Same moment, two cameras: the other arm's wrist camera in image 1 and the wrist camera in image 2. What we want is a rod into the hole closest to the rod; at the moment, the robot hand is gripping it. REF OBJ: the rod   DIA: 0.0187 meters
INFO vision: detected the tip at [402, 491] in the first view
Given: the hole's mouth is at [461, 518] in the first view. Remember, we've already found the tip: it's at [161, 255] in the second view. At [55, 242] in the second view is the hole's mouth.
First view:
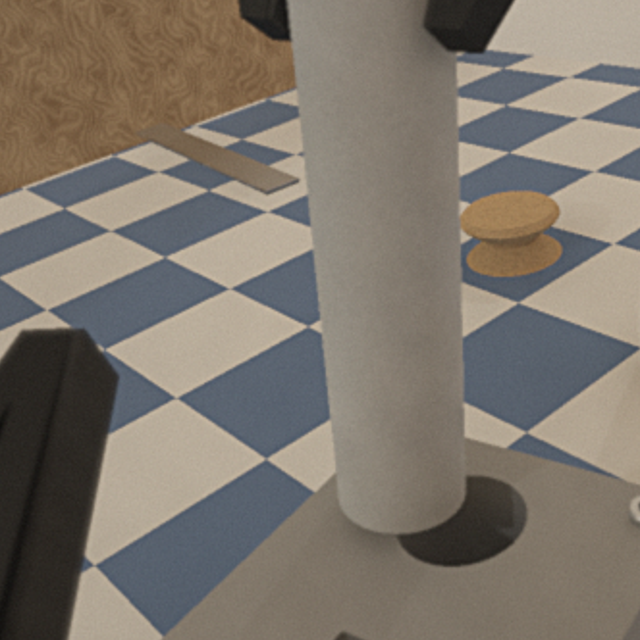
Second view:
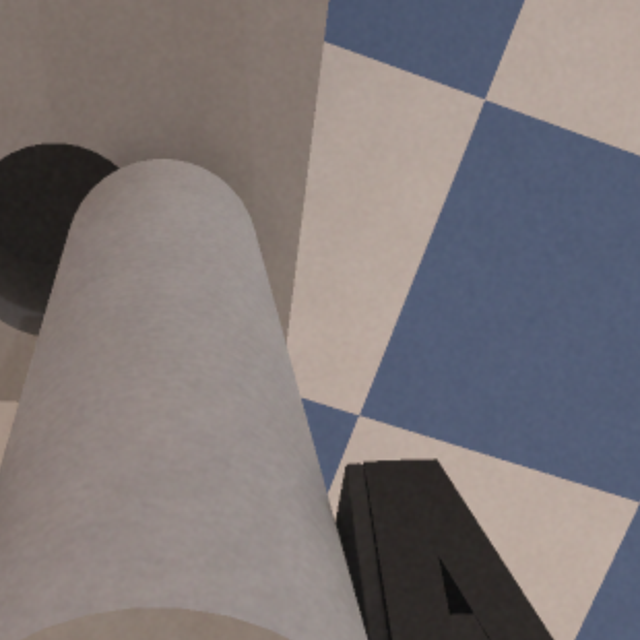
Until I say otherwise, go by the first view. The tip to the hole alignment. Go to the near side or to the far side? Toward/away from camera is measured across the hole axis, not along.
near side
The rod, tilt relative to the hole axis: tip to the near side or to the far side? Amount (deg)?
0 degrees
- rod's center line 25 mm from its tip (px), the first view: [393, 345]
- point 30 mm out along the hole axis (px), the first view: [427, 340]
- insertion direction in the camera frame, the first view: [0.14, 0.86, 0.50]
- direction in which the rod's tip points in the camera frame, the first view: [0.01, 0.88, 0.48]
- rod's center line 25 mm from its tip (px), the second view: [161, 331]
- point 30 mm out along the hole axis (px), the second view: [63, 303]
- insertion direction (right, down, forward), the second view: [-0.07, -0.33, 0.94]
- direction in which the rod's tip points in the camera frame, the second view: [0.03, -0.41, 0.91]
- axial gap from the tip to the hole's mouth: 1 mm
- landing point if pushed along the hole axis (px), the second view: [160, 253]
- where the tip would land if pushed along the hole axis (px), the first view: [403, 497]
